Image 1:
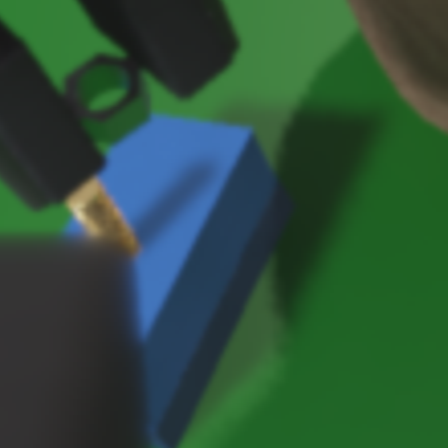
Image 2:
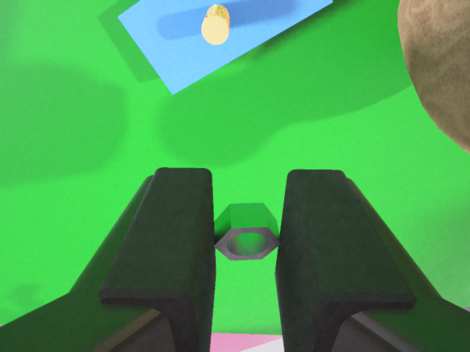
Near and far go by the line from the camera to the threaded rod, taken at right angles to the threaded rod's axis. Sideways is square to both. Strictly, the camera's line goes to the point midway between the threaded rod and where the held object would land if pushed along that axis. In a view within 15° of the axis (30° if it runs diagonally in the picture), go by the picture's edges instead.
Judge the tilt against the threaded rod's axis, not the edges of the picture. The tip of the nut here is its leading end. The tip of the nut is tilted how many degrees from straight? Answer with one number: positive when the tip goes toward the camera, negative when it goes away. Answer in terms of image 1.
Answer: -7°
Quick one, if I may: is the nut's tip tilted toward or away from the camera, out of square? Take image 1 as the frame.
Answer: Away
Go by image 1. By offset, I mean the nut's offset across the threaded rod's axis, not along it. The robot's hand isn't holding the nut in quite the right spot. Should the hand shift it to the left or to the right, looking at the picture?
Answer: It should shift it to the left.
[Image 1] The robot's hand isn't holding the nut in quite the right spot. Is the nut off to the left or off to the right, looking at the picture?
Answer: It's off to the right.
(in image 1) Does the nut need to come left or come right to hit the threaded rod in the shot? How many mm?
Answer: Left, 9.1 mm
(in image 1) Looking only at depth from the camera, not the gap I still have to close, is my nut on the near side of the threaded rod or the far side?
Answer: It's on the near side.
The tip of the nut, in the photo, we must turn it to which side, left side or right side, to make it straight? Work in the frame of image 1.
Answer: right
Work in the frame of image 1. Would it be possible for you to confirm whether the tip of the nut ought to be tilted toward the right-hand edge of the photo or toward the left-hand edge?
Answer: It ought to be tilted toward the right-hand edge.
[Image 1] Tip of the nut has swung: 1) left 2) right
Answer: 1
